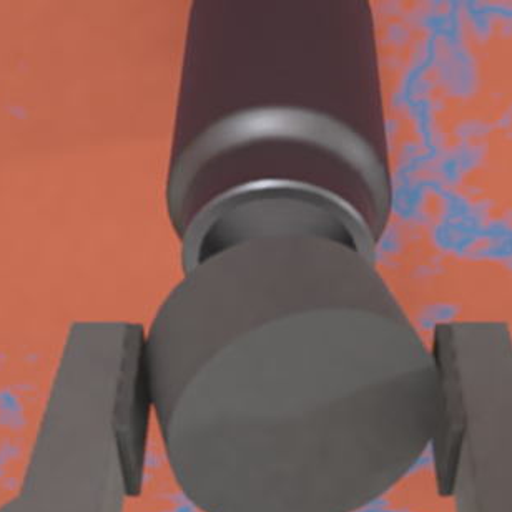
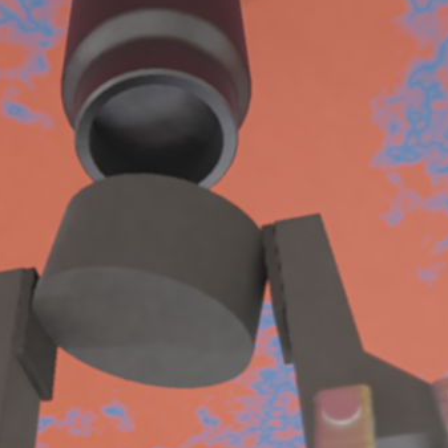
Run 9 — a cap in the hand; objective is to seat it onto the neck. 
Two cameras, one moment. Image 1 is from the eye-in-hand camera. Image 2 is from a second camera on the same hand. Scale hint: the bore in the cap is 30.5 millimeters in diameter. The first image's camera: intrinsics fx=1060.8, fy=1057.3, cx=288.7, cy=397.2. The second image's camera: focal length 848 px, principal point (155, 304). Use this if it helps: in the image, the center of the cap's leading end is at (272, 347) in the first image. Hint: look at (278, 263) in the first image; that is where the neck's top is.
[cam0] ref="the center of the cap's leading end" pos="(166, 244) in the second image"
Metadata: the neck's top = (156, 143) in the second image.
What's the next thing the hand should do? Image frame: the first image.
Swing the cap's rear end 15 deg to the left and 8 deg further from the camera, pivoting on its leading end. Move the cap 0.7 mm to the right and 4.1 mm further from the camera. Then guide it straight on.
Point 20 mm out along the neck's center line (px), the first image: (277, 355)
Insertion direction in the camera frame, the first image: [0.00, -0.73, 0.68]
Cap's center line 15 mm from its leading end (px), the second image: (145, 319)
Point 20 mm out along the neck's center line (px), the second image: (156, 216)
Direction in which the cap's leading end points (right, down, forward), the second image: [0.23, -0.83, 0.51]
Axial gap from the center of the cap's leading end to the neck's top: 22.7 mm
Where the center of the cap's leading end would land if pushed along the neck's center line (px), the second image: (165, 161)
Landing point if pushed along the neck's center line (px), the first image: (273, 242)
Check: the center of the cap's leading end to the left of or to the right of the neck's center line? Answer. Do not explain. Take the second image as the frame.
Right
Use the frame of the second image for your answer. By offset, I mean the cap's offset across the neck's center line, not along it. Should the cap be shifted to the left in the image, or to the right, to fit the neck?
It should be shifted to the left.
